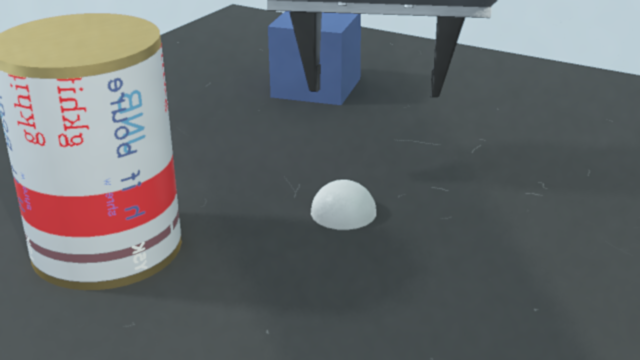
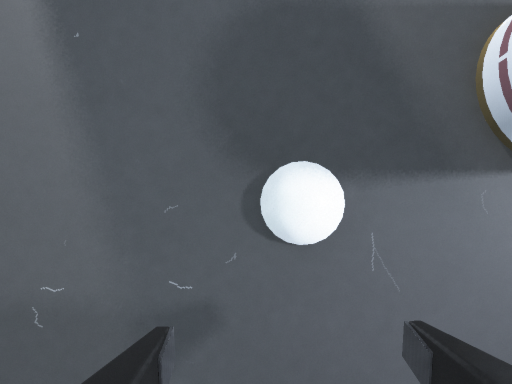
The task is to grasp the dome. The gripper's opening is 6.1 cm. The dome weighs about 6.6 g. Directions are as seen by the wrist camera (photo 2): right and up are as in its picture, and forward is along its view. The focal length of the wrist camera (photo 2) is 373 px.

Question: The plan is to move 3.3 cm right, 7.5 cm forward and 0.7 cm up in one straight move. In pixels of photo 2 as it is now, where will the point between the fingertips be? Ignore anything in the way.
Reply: (345, 263)

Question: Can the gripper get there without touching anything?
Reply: No
